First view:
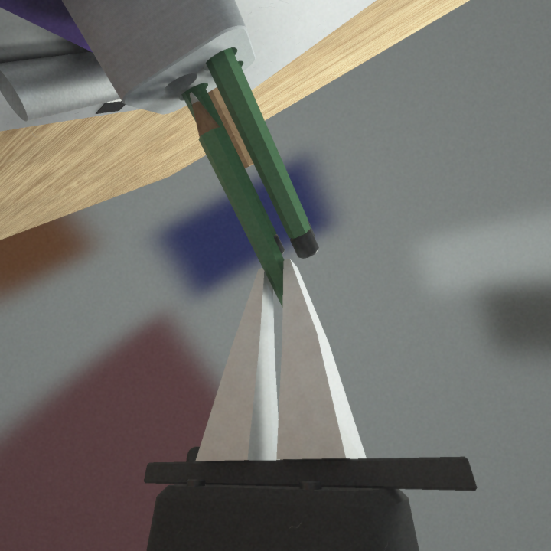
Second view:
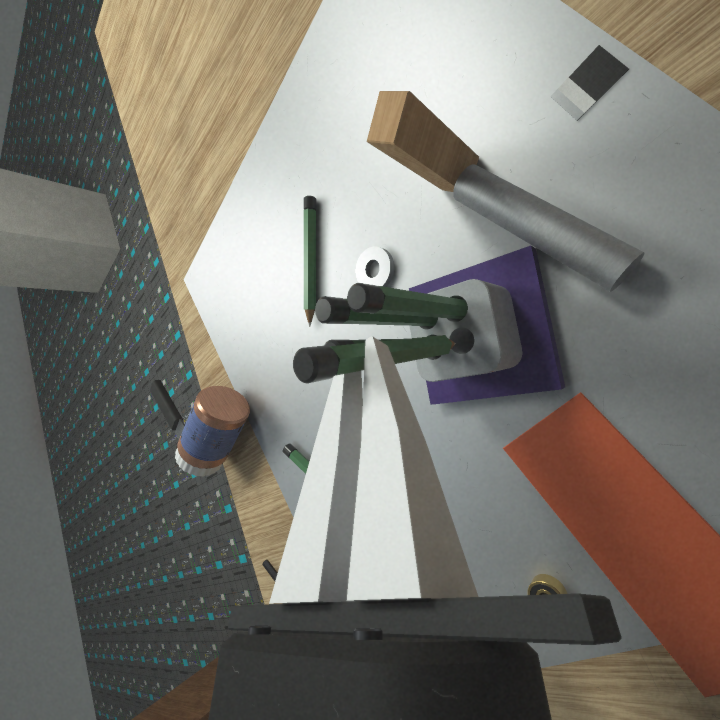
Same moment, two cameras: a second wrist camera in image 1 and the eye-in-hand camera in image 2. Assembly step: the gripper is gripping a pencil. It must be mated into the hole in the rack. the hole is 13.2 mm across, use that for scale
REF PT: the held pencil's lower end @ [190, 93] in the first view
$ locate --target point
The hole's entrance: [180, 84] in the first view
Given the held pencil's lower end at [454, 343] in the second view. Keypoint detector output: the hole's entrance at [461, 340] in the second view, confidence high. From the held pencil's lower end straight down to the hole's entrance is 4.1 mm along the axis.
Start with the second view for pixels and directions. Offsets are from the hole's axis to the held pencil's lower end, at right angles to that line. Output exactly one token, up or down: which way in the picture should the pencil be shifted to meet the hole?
up
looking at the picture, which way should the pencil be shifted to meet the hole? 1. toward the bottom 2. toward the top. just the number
2
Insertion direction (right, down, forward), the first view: [-0.43, -0.83, -0.36]
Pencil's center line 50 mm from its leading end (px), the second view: [401, 351]
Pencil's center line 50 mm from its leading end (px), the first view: [253, 222]
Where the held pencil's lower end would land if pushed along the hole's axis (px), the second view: [458, 343]
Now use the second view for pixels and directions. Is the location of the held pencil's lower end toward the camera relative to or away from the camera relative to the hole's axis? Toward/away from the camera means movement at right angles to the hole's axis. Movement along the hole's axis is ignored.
Away
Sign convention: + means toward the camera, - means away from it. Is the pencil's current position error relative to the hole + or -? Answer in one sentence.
The error is -.
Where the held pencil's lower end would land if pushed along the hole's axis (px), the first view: [184, 80]
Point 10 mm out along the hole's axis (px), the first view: [195, 113]
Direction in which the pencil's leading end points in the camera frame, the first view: [-0.42, -0.85, -0.32]
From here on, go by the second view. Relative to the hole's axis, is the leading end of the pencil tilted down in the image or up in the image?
Up
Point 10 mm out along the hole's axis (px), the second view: [452, 341]
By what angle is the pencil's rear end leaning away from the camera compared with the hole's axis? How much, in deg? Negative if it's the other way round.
-1
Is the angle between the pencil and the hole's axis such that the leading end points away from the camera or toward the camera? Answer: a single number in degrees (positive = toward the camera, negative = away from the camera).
-1
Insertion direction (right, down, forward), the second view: [0.63, -0.06, 0.78]
